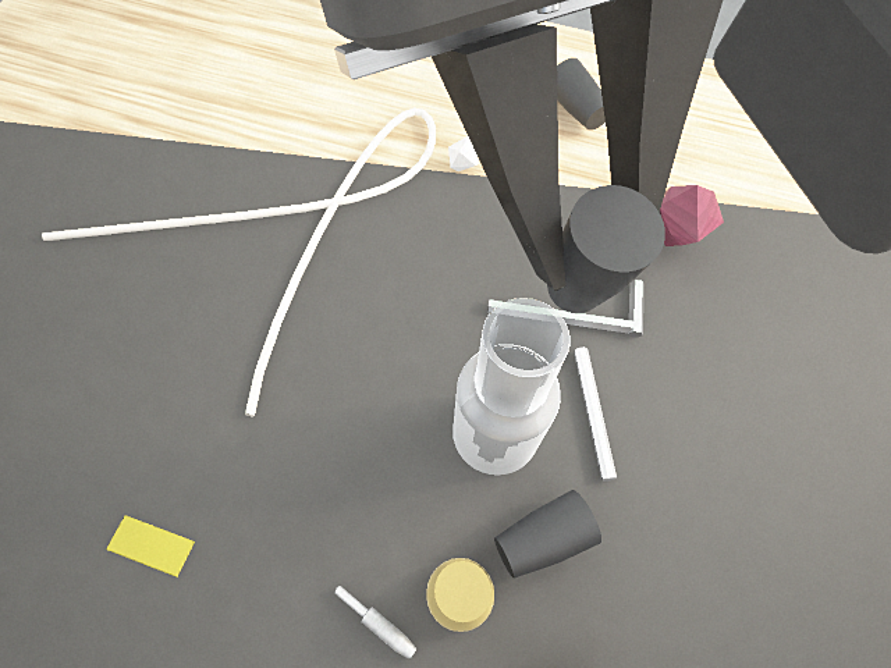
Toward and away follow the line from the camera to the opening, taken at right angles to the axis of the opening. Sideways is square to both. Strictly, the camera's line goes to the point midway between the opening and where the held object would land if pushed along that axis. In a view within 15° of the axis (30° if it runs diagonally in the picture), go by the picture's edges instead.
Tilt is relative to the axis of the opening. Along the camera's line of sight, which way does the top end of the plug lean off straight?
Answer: Toward the camera

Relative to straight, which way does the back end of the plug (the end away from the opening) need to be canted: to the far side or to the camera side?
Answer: Far side

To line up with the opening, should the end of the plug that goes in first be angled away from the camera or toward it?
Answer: toward

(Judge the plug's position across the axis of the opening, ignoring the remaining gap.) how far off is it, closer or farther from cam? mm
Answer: farther, 19 mm

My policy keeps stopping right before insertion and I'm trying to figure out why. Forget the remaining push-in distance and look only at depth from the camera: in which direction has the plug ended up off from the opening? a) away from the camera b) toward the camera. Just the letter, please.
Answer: a

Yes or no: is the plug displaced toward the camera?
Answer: No

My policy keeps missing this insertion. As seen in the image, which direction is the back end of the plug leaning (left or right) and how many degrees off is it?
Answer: Right, 5.7 degrees

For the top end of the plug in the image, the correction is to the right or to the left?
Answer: left

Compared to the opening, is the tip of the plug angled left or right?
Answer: Left.

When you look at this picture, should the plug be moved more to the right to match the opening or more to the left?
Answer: left

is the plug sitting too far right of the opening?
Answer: yes
